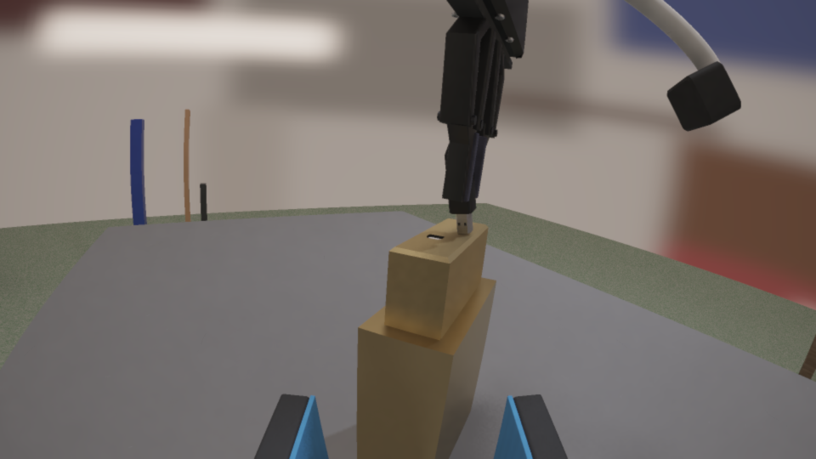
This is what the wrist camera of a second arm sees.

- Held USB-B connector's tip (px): [464, 232]
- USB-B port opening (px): [435, 236]
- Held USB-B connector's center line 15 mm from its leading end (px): [462, 205]
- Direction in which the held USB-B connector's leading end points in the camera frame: [0.11, 0.95, 0.28]

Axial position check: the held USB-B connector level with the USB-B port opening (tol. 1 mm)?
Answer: Yes
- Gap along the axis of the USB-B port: 0.9 mm
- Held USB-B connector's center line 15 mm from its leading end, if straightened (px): [467, 205]

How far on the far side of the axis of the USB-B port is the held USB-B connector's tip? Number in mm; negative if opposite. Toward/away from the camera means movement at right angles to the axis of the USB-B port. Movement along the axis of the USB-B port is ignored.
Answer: 14.0

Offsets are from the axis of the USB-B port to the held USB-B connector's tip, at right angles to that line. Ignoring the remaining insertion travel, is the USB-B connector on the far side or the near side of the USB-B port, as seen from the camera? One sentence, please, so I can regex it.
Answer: It is on the far side.

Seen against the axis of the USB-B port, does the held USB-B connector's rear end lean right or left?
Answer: Left

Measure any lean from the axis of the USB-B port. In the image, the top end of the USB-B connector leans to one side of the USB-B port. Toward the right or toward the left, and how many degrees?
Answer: Toward the left, 10°

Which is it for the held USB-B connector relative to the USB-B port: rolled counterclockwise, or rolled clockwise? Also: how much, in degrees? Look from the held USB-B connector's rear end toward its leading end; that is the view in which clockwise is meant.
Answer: Hard to tell from this view: somewhere between 13 degrees clockwise and 20 degrees counterclockwise. A closer look or another angle would help.

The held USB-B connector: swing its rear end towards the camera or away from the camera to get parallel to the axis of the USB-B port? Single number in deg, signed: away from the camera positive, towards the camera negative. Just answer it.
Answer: 4
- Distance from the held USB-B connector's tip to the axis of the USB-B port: 20.8 mm
